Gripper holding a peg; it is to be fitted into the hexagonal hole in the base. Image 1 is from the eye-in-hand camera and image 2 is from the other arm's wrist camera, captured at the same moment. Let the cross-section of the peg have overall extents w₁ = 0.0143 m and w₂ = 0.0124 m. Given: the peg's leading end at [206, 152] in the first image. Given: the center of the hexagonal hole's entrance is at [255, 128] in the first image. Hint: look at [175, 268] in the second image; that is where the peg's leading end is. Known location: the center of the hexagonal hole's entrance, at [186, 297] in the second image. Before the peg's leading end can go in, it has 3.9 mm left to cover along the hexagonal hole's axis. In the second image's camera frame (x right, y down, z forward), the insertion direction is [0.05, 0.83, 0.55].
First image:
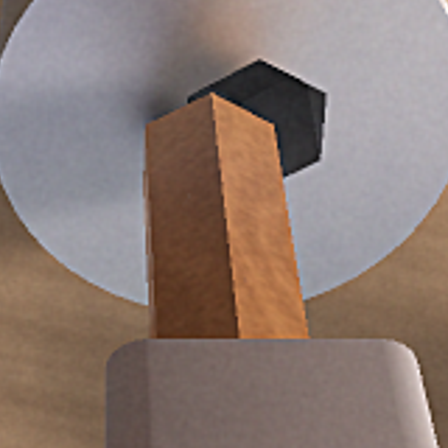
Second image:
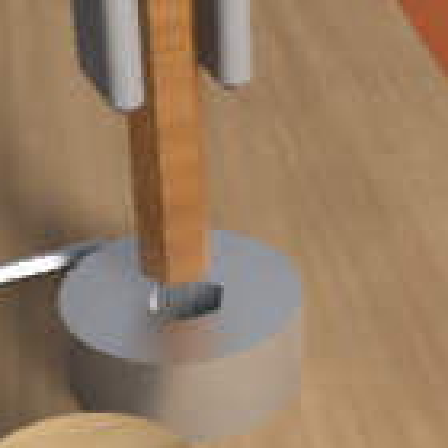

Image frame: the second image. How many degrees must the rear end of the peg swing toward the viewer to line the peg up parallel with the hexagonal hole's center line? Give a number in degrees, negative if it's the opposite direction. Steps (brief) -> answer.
If it were straight, the peg would be seen about 57° from end-on
It's seen about 56° from end-on
Its rear end leans 57 - 56 = 1° toward the viewer, so its tip points away from the viewer
Answer: -1
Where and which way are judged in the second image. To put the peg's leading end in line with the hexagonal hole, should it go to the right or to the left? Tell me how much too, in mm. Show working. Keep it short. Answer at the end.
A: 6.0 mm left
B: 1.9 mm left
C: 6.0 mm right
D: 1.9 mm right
Tip at [175, 268], hexagonal hole at [186, 297]
Gap along the axis ≈ 3.9 mm
Pushed straight in, it lands at [176, 285]
Its miss has a component of 9.7 px to the left
Scale that way ≈ 5.14 px/mm
Offset = 9.7 / 5.14 = 1.9 mm
Answer: D
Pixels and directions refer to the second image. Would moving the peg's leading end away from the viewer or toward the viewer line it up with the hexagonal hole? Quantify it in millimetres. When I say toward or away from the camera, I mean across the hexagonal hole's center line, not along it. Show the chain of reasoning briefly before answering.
The second image: tip at [175, 268], hexagonal hole at [186, 297]
The first image: tip at [206, 152], hexagonal hole at [255, 128]
Let g be the gap along the axis, d the offset away from the second image's camera, and s the offset to the right in the second image
s ≈ -1.9 mm
In the second image it looks 5.8 mm out along the axis: 0.83 g + 0.56 d = 5.8
In the first image it looks -5.0 mm across the axis (right is positive): -0.87 d + 0.49 s = -5.0
Solving: g = 3.8 mm, d = 4.7 mm
Answer: 4.7 mm toward
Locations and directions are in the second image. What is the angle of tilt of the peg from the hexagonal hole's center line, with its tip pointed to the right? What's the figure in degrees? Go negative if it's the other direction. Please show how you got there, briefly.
Tip at [175, 268]
50 mm back along its center line: [159, 29]
If it were straight, that would be at [159, 26]
The difference has a component of 0.7 px to the left
At about 5.77 px/mm, that's 0.7 / 5.77 = 0.1 mm
Its rear end leans asin(0.1 / 50) = 0° that way
Answer: 0
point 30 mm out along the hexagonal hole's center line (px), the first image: [279, 322]
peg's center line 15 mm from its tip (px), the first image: [216, 246]
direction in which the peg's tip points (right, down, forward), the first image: [0.00, -0.70, 0.71]
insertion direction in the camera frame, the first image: [0.02, -0.69, 0.72]
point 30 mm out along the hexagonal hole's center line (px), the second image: [178, 160]
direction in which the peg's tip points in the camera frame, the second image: [0.06, 0.82, 0.56]
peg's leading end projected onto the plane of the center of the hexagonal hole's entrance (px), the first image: [205, 130]
